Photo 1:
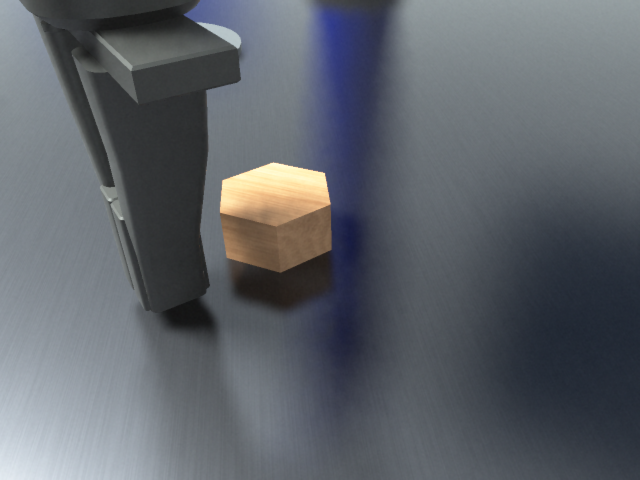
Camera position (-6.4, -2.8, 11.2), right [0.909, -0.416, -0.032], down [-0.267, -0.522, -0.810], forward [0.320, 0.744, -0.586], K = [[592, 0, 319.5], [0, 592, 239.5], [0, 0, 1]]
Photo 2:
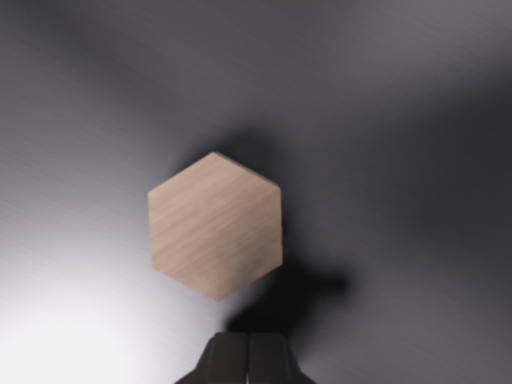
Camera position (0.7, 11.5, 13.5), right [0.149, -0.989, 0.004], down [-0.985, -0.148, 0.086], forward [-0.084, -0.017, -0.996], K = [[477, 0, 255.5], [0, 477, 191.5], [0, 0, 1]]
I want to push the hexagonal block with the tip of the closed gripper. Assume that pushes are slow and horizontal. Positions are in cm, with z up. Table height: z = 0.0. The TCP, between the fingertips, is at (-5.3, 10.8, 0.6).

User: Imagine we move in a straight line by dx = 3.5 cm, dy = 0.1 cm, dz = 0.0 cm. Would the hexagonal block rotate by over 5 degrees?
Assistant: Yes

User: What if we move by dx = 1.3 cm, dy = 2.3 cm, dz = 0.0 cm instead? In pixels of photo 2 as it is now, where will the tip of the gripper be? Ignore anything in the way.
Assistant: (173, 306)
